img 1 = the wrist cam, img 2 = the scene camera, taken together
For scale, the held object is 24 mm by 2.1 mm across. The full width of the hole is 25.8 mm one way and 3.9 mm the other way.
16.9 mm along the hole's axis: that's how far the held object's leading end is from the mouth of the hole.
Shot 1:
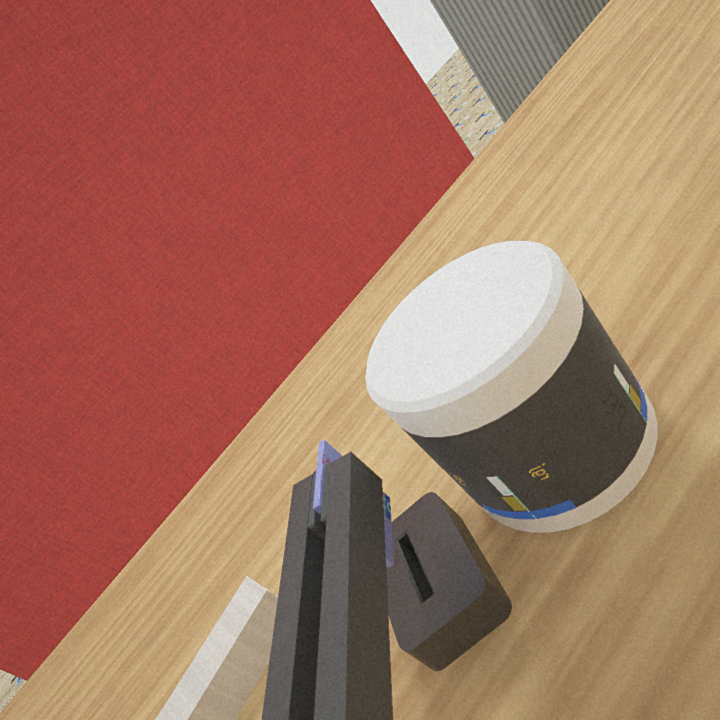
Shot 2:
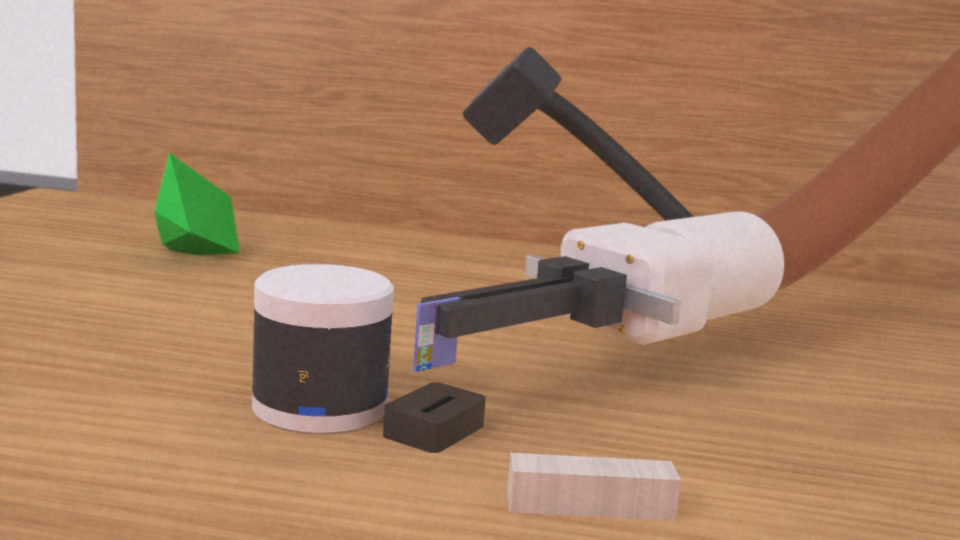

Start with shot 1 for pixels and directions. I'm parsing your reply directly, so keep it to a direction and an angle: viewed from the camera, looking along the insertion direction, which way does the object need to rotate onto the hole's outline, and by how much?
counterclockwise 17°
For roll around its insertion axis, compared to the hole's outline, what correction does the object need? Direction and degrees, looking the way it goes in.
Counterclockwise 17°
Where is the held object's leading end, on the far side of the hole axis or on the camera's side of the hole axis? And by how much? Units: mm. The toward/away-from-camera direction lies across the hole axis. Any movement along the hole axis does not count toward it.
camera's side, 1.5 mm
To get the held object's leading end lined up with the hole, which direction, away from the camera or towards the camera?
away
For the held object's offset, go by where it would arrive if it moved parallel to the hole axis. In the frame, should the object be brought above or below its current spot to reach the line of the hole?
Below
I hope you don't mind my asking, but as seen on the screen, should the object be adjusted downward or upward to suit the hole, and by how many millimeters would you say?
Downward, 3.3 mm
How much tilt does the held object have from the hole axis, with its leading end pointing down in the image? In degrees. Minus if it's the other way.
0
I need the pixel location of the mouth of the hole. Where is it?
(413, 564)
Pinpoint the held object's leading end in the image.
(389, 530)
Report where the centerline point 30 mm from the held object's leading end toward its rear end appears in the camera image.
(323, 475)
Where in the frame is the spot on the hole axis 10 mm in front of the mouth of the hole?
(394, 549)
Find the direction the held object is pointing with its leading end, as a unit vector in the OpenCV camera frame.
[0.63, 0.64, 0.44]
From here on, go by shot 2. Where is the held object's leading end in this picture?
(434, 367)
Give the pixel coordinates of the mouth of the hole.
(438, 403)
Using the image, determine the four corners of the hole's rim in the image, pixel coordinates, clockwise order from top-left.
(419, 410), (449, 394), (456, 396), (426, 412)
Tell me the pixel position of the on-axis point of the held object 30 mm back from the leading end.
(438, 305)
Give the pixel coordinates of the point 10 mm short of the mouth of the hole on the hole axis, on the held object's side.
(439, 383)
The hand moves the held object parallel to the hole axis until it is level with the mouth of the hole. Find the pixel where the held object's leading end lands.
(432, 401)
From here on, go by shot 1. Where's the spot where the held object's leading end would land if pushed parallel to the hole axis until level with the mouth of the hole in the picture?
(422, 558)
